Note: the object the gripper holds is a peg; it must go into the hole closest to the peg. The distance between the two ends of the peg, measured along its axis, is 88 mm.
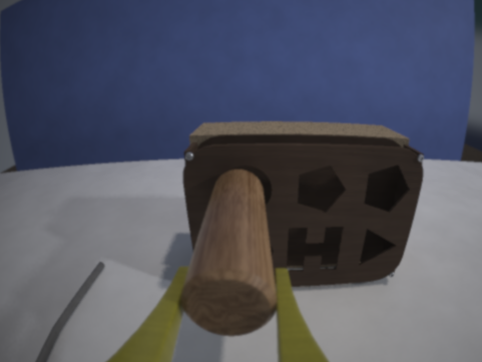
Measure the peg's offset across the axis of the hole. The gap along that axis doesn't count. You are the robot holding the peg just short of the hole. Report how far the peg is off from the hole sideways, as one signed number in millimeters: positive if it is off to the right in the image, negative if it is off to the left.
-3.9 mm

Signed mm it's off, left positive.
3.9 mm

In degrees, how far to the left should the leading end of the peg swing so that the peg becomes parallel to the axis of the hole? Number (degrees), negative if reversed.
-1

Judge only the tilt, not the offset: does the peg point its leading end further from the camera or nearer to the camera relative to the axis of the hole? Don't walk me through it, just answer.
further

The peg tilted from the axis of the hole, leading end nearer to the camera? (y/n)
no

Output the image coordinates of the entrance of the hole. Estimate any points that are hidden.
[245, 190]

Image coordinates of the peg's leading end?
[238, 191]

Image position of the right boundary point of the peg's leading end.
[259, 194]

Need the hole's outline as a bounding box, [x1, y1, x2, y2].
[219, 165, 271, 213]

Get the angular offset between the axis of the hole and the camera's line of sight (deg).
24

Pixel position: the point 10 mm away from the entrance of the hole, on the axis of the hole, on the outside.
[244, 198]

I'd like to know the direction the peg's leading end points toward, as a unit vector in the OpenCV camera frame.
[-0.05, -0.39, 0.92]

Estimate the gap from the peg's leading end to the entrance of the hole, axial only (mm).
1.8

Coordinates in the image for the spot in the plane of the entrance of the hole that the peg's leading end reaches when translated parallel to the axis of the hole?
[238, 190]

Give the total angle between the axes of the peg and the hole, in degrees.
3
